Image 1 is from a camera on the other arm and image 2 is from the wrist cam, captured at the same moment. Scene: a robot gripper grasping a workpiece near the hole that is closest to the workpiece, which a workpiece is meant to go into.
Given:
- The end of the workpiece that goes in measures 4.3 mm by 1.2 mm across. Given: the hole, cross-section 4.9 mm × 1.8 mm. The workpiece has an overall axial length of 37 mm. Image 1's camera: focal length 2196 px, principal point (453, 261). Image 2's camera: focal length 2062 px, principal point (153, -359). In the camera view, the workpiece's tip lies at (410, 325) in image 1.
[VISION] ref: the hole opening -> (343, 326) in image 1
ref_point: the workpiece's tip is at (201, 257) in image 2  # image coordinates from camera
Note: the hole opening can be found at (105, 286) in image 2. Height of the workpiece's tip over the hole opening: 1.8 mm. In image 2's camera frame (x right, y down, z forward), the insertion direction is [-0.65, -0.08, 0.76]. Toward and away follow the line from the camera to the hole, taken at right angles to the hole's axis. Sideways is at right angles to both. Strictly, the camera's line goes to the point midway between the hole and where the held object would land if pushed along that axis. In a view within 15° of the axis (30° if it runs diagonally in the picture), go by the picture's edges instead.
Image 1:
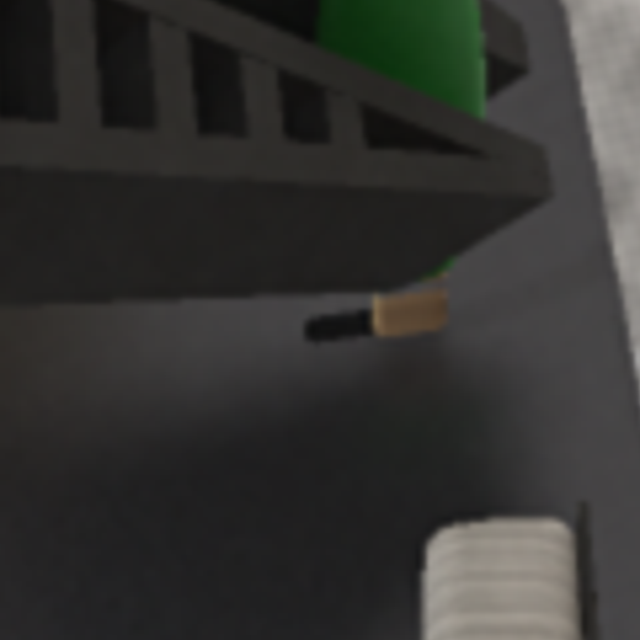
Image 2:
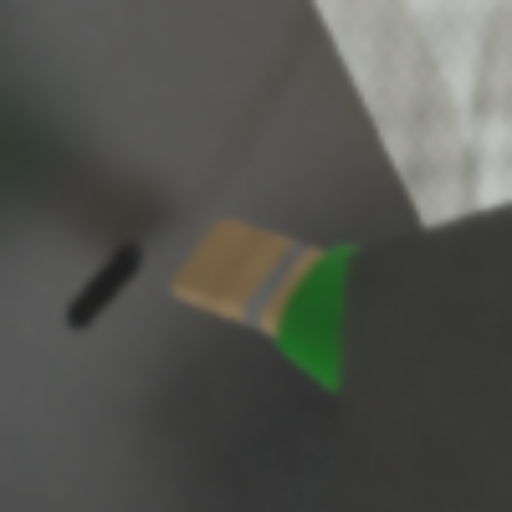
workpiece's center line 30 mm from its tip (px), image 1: (398, 19)
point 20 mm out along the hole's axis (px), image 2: (435, 452)
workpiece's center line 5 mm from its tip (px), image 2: (277, 284)
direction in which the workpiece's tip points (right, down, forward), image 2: [-0.65, -0.02, 0.76]
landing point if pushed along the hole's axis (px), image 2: (175, 245)
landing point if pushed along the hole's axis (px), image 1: (412, 338)

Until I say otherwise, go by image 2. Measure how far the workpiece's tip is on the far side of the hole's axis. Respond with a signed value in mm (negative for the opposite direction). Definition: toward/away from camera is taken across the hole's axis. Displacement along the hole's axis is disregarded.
3.1

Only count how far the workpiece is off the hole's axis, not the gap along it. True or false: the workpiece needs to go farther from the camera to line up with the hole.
False

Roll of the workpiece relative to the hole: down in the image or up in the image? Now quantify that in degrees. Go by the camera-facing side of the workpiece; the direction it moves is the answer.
down, 2 degrees

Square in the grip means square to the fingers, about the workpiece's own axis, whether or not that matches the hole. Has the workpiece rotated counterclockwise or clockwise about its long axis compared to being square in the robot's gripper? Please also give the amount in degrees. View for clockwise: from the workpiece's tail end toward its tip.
counterclockwise, 2 degrees

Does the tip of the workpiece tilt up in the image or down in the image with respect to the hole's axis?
down

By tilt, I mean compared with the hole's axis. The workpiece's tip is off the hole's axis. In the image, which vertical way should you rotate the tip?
Up
